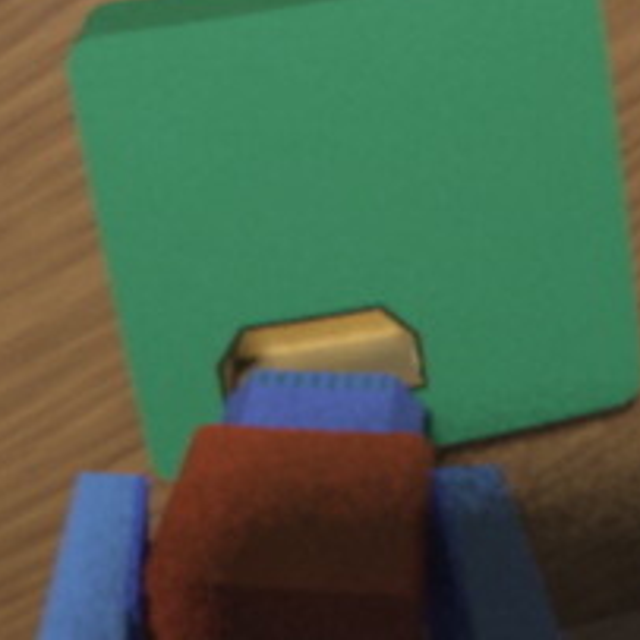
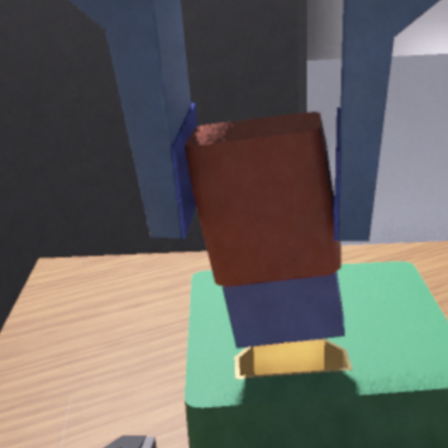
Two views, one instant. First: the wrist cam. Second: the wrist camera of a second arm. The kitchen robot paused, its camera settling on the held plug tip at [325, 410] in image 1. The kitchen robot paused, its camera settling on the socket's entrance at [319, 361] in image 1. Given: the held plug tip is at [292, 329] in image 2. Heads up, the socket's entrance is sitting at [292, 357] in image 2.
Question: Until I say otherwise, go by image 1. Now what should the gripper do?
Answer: Tilt the held plug's rear end 9° right, pivoting on its tip. Turn it 9° counterclockwise, as seen from its rear end. Move the held plug 2.2 mm closer to the camera. Then push it straight in.
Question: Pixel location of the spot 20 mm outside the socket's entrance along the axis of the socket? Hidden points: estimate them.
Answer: [330, 446]
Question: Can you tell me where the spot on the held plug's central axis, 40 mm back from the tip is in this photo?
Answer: [280, 626]
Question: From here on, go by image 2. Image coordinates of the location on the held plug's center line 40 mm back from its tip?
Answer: [256, 141]
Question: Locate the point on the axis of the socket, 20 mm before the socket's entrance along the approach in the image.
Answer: [291, 273]
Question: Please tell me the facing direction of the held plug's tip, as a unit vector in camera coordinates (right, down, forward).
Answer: [0.12, 0.88, 0.45]
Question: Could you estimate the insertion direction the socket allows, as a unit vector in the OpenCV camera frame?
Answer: [-0.03, 0.90, 0.44]
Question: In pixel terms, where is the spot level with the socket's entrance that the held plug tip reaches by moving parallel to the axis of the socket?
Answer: [292, 362]
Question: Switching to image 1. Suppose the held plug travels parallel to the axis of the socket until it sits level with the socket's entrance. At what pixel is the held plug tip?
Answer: [321, 377]
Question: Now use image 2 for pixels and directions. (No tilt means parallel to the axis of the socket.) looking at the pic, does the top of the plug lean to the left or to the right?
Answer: left
